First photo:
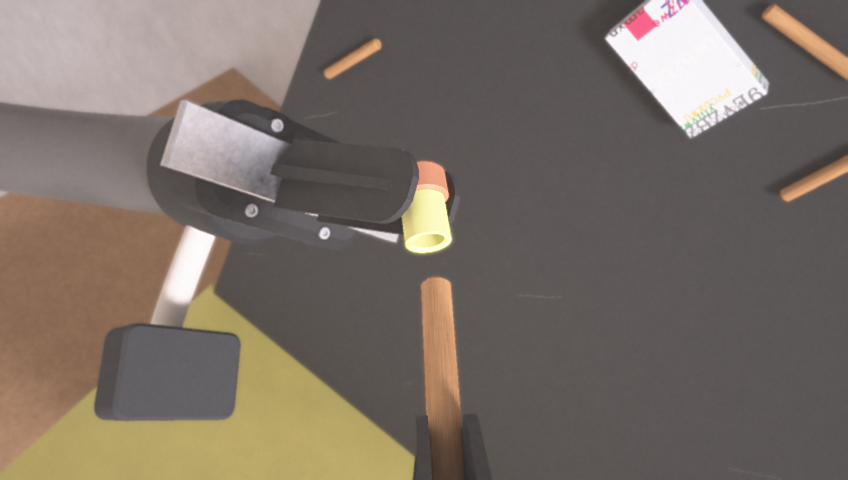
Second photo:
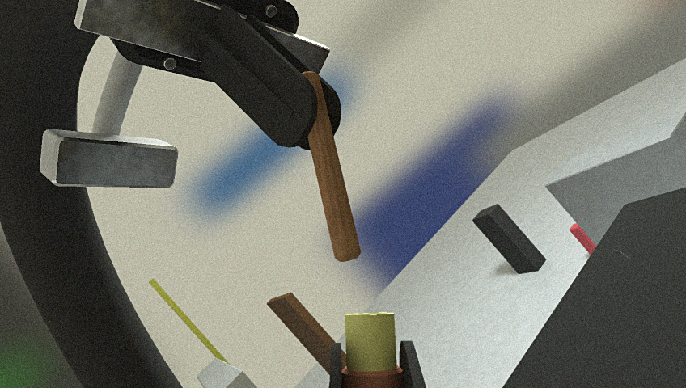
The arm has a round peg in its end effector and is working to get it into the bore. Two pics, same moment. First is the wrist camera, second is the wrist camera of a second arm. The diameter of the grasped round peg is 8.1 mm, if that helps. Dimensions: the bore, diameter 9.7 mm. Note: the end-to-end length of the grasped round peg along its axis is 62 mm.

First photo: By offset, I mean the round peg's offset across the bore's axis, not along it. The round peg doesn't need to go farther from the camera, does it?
Yes, it does.

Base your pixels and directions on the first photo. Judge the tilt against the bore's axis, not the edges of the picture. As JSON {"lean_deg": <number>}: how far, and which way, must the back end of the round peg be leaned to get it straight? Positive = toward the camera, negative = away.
{"lean_deg": -11}

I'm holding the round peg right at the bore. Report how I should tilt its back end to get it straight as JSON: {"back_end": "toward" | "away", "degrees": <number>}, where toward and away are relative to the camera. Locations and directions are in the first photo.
{"back_end": "away", "degrees": 11}

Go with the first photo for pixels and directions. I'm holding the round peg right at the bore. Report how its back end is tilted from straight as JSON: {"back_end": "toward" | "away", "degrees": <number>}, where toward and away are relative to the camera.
{"back_end": "toward", "degrees": 11}

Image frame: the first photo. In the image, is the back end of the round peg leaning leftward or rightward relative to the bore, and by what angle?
Leftward, 5°

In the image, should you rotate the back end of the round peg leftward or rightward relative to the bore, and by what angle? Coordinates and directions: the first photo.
Rightward, 5°
